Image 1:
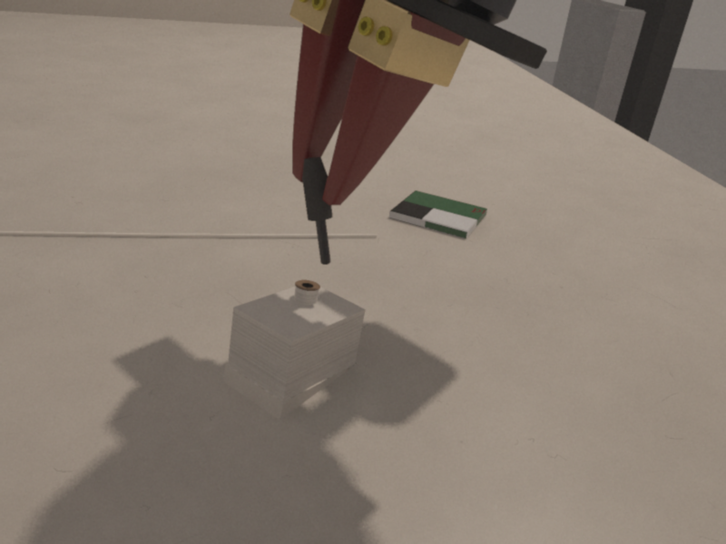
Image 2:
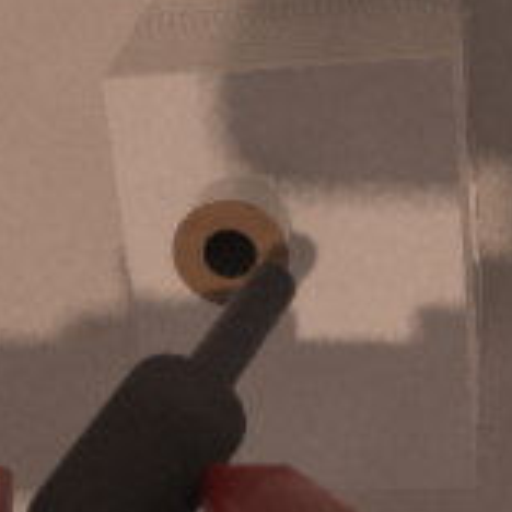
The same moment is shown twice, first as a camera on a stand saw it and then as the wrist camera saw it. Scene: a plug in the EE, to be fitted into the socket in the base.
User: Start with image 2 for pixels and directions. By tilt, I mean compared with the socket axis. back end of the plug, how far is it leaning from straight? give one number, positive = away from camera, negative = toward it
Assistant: +11°
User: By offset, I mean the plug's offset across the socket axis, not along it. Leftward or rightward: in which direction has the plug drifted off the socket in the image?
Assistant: Rightward
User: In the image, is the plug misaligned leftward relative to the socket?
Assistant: No
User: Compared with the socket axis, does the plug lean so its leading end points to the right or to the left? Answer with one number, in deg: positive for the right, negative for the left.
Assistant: +13
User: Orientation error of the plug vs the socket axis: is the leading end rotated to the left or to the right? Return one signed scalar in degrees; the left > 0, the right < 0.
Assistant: -13
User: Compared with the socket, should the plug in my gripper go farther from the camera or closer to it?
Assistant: It should go farther from the camera.
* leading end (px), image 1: (326, 263)
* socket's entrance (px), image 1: (307, 285)
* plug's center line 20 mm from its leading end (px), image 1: (319, 212)
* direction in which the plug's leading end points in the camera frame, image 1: [0.10, 0.95, 0.30]
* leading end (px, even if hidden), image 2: (275, 280)
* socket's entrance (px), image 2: (229, 253)
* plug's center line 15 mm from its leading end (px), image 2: (201, 385)
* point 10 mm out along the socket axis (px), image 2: (213, 305)
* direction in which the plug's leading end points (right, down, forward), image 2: [0.43, -0.51, 0.74]
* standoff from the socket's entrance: 10.9 mm
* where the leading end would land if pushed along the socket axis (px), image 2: (289, 225)
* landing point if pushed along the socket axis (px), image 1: (321, 289)
